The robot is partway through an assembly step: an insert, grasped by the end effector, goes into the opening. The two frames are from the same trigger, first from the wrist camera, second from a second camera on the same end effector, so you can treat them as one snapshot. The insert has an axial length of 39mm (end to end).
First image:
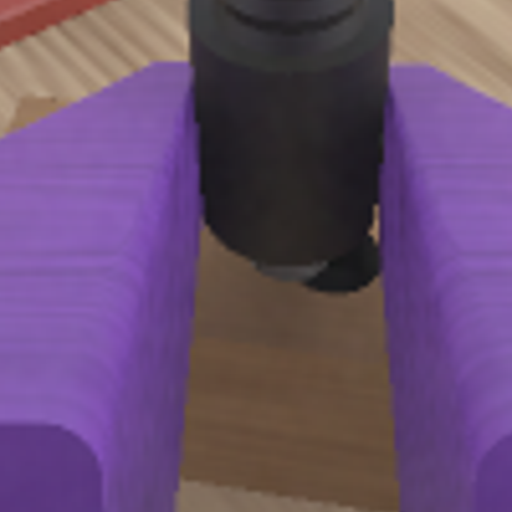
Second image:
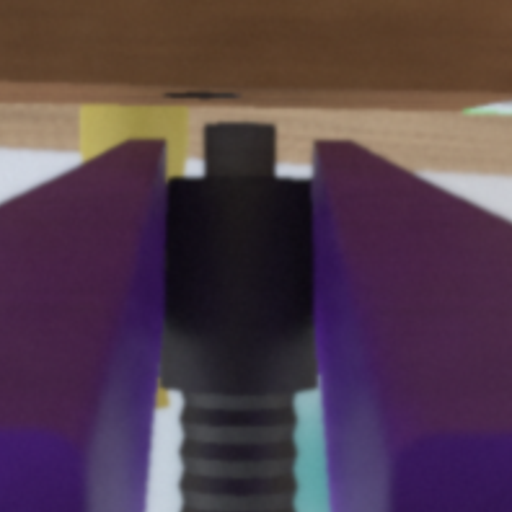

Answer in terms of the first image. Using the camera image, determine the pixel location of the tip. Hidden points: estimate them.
[289, 250]

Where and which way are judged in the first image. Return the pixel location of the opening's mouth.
[334, 258]

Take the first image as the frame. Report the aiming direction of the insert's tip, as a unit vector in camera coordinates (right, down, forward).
[0.01, 0.81, 0.59]

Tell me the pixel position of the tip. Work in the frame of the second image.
[239, 124]

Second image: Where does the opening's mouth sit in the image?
[201, 95]

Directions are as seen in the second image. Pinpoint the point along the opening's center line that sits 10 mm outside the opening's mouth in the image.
[201, 198]

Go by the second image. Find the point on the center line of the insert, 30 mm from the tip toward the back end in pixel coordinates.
[238, 441]

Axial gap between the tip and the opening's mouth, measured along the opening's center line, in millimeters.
3 mm

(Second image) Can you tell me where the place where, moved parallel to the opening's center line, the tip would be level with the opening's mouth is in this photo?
[239, 94]

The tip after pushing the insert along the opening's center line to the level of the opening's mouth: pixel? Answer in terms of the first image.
[289, 276]

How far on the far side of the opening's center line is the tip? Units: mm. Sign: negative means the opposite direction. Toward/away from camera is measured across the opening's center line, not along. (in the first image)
-2

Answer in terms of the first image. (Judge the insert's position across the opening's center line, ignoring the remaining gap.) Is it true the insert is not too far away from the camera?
Yes

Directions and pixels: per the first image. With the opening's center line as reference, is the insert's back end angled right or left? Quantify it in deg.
0°

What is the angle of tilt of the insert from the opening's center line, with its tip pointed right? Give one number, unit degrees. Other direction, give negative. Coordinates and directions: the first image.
0
